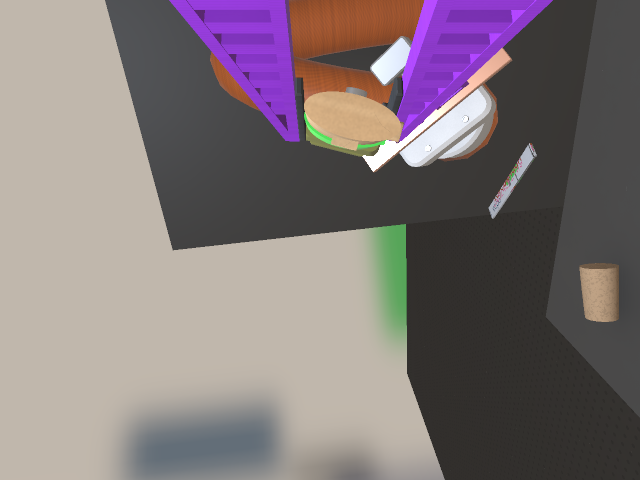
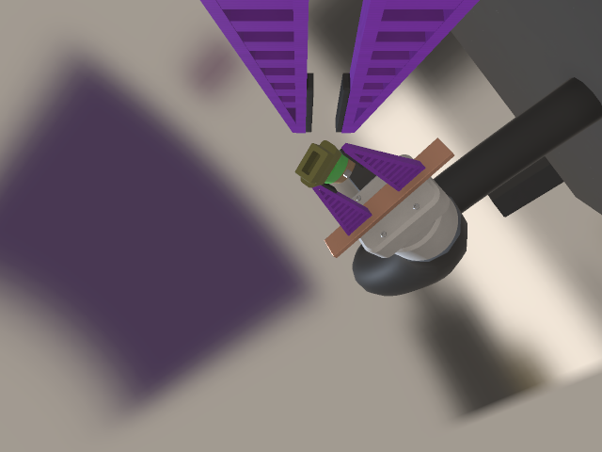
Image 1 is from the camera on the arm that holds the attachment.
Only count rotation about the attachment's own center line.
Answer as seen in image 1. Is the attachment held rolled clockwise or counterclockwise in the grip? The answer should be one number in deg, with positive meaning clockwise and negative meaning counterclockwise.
14
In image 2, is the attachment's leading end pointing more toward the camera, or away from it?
toward
